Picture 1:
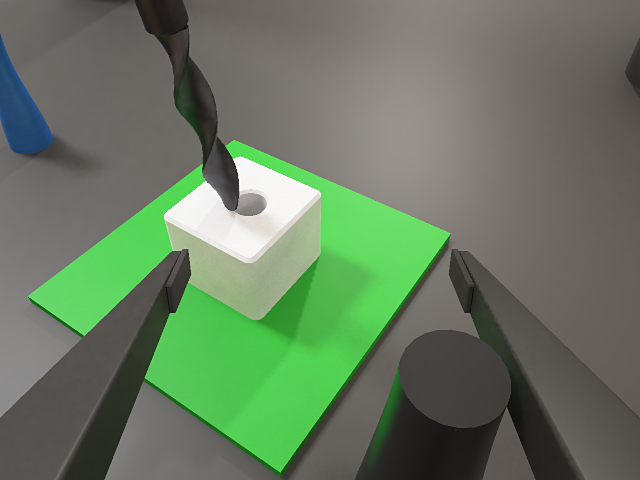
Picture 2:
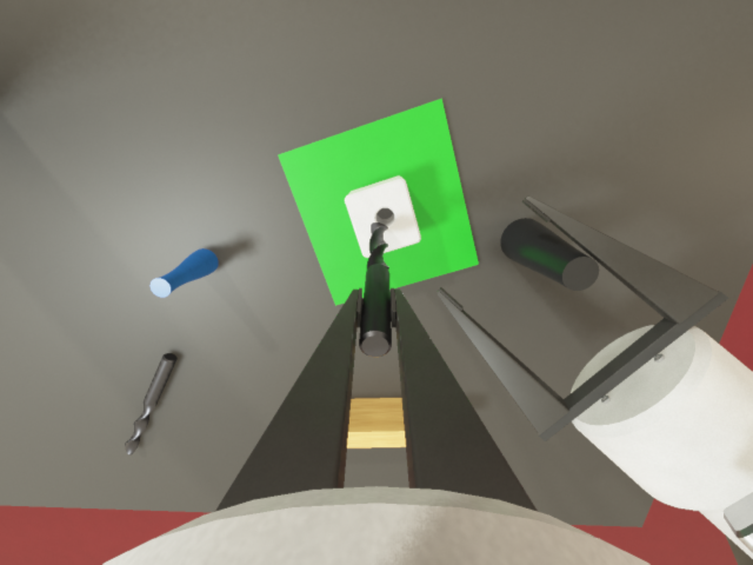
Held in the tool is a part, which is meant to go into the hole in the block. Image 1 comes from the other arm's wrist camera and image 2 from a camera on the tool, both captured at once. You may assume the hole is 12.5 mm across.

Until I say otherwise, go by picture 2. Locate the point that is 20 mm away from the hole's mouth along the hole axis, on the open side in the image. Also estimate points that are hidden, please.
[385, 222]
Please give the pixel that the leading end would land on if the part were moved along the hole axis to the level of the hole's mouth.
[379, 226]
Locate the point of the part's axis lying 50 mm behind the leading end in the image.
[378, 258]
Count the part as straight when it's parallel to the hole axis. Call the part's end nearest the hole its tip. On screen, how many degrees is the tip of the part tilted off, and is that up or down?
9°, up
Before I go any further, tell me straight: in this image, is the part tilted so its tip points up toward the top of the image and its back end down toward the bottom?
Yes
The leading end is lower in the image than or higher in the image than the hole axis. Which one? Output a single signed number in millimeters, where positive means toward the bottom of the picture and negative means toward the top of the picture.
6
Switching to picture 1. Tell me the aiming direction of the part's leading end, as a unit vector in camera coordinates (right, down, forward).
[0.12, 0.62, 0.77]
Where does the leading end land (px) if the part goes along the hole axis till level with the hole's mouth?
[230, 203]
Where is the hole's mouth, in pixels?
[249, 202]
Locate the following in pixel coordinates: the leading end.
[229, 200]
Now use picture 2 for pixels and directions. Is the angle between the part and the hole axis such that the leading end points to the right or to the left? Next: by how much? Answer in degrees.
0 deg
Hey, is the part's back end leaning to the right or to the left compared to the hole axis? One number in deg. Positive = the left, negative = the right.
0
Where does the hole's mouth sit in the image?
[385, 217]
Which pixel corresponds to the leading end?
[379, 226]
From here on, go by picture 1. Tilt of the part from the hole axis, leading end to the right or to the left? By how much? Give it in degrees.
right, 8 deg
